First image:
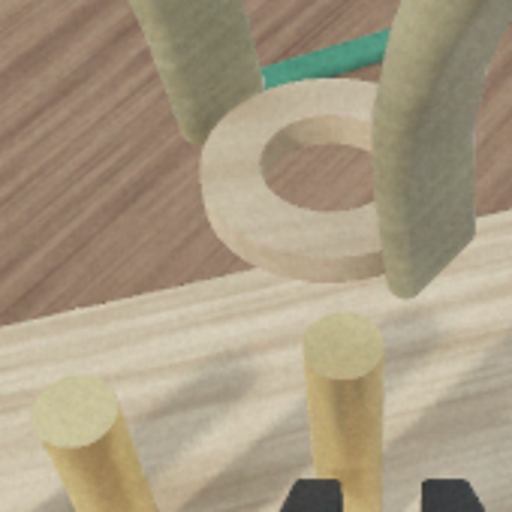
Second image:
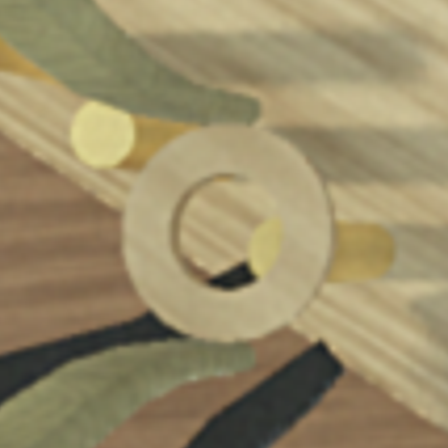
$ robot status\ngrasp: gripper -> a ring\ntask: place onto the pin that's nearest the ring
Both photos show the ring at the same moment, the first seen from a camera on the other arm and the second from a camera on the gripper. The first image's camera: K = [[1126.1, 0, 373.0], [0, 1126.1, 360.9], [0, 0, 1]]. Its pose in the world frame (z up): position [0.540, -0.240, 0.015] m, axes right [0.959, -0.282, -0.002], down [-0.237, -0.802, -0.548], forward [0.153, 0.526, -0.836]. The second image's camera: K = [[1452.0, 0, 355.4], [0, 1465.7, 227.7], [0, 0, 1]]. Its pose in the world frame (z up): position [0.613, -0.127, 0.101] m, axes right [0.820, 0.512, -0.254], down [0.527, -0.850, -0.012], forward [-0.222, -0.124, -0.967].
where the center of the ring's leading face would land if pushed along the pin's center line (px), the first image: (338, 326)
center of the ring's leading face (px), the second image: (234, 233)
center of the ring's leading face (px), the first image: (331, 190)
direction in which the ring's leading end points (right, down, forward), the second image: [0.19, 0.05, 0.98]
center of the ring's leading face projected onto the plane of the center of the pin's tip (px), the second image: (292, 235)
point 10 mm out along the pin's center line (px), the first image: (340, 298)
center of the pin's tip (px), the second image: (281, 252)
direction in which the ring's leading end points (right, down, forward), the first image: [-0.01, 0.61, 0.79]

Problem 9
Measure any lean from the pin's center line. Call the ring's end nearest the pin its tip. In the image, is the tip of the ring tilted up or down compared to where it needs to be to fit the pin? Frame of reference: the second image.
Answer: down

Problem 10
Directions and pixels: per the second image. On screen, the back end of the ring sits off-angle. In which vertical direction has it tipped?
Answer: Up
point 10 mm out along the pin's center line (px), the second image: (260, 252)
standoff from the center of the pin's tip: 26 mm

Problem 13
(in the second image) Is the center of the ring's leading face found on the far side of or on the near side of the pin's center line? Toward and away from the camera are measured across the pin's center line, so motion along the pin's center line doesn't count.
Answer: near side

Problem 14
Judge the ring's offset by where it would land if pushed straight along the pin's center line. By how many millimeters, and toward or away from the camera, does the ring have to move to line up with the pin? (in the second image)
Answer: 2 mm away from the camera.

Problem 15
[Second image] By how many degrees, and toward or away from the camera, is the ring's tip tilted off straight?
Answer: 4 degrees, away from the camera.

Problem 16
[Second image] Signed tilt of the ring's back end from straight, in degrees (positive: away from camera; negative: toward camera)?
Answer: -4°
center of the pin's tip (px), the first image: (343, 345)
